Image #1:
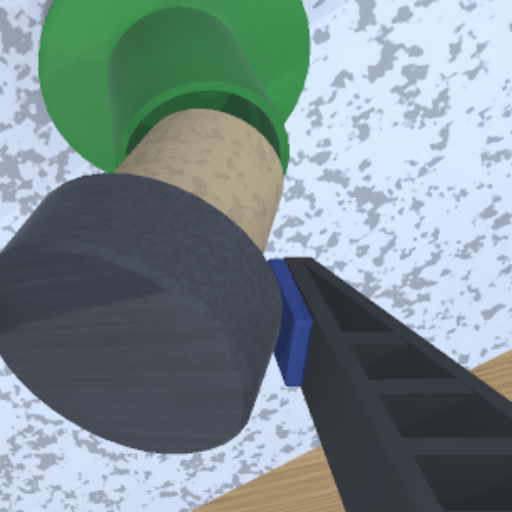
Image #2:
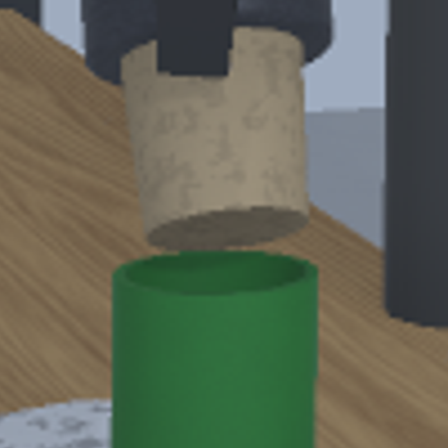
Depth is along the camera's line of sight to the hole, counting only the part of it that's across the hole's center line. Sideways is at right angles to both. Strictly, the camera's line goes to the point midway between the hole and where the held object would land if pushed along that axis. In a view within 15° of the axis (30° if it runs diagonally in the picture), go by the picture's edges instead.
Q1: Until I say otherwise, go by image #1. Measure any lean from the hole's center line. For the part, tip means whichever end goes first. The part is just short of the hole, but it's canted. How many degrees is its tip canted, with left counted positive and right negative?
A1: -27°
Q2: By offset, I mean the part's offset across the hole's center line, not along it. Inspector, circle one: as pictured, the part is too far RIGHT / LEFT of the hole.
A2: Right
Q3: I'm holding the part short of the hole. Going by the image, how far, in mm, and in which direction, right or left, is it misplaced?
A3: 1 mm, right
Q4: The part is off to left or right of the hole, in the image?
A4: Right
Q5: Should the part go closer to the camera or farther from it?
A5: Farther
